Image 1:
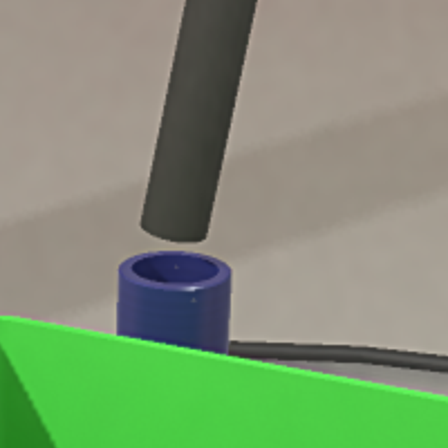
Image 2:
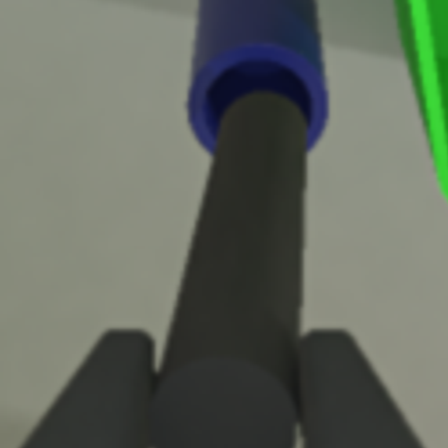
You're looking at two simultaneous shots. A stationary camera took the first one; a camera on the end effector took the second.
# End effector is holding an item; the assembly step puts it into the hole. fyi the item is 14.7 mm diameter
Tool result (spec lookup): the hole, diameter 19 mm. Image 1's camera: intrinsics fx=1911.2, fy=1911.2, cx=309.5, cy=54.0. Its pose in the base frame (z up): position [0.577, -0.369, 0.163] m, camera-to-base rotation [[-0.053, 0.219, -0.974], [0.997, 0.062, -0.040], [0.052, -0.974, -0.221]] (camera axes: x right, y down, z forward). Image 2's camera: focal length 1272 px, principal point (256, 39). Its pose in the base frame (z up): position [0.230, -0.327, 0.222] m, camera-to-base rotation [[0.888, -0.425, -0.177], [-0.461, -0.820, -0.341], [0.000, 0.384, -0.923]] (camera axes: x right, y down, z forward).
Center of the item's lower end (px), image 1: (173, 229)
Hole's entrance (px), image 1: (175, 268)
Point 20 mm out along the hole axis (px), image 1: (178, 179)
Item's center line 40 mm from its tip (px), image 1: (210, 53)
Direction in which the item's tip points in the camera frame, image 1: [-0.21, 0.94, 0.25]
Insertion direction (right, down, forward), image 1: [-0.05, 0.97, 0.22]
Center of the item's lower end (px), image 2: (263, 134)
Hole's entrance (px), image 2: (258, 109)
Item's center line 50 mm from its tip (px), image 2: (246, 255)
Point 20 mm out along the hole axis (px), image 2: (258, 164)
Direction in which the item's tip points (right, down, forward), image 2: [0.05, -0.23, 0.97]
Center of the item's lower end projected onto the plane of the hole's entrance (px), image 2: (263, 110)
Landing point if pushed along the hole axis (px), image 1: (172, 269)

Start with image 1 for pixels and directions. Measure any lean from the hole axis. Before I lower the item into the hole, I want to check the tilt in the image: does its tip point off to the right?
No

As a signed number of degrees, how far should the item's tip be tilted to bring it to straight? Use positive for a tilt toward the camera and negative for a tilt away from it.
+3°

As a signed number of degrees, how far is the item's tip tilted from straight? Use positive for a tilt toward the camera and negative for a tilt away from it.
-3°
